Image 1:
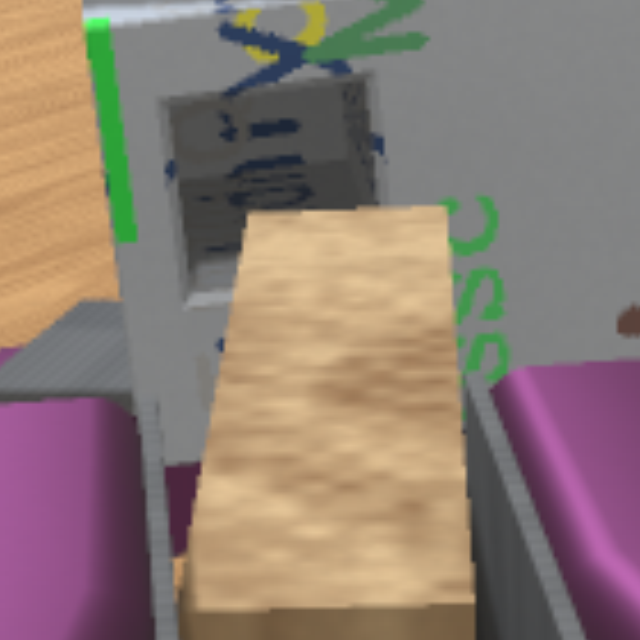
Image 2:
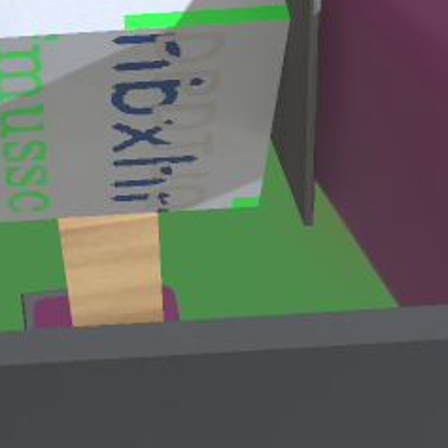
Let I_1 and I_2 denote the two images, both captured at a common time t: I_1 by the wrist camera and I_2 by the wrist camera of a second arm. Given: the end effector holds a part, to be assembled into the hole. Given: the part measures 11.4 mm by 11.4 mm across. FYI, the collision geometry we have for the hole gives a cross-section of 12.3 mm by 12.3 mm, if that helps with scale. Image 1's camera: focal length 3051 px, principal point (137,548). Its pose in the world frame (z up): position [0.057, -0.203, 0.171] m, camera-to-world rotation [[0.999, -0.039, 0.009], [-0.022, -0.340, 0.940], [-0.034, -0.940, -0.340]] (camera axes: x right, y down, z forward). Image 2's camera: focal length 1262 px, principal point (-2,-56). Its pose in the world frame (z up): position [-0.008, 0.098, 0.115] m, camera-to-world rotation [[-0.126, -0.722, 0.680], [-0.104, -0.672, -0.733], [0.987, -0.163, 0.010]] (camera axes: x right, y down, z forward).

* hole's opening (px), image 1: (278,190)
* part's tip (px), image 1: (350,305)
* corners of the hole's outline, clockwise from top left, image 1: (168,107), (367,81), (386,272), (191,297)
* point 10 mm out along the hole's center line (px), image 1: (289,236)
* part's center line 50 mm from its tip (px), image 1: (336,616)
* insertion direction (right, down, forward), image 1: [-0.02, -0.38, 0.92]
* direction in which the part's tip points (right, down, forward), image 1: [0.08, -0.34, 0.94]
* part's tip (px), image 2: (101,183)
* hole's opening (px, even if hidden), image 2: (130,126)
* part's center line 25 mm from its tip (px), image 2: (113,301)
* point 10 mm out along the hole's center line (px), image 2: (129,177)
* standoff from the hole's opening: 15.4 mm
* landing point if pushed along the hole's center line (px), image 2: (101,106)
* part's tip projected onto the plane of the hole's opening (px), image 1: (329,230)

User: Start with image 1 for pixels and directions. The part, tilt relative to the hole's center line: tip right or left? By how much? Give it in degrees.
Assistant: right, 5°

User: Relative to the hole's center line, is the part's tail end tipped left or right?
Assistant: left

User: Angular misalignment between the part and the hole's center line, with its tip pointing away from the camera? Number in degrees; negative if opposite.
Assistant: 4

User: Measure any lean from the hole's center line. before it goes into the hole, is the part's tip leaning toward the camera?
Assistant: no

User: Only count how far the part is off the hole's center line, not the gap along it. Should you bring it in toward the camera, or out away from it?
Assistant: In toward the camera

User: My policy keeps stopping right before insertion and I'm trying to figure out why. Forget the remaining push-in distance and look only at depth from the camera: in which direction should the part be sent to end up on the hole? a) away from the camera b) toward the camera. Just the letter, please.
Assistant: b

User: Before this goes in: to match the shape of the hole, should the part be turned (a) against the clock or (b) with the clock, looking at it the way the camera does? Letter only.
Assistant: a

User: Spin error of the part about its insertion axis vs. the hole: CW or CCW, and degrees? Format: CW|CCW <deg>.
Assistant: CW 4
